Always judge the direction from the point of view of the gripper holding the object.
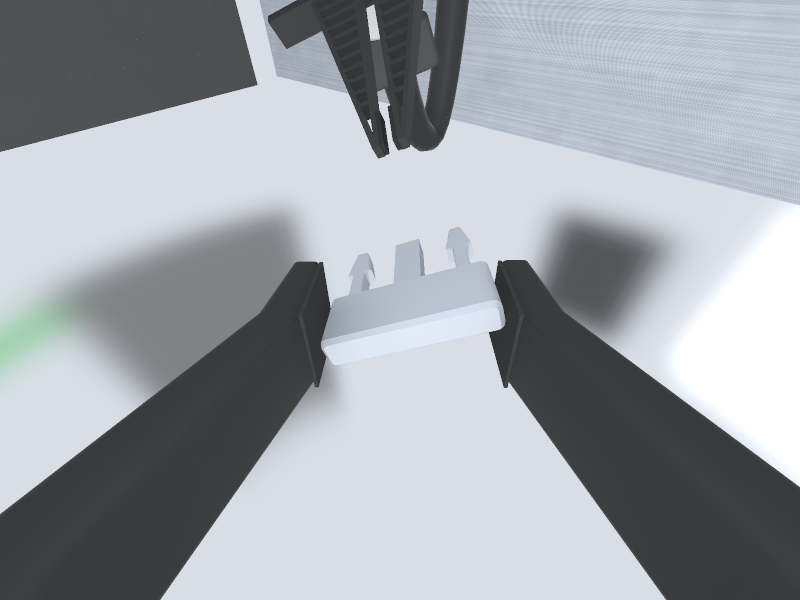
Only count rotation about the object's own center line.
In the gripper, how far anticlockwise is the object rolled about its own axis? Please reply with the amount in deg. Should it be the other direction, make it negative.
17
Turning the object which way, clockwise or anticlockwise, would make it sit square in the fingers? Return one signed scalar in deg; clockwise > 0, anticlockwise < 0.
17
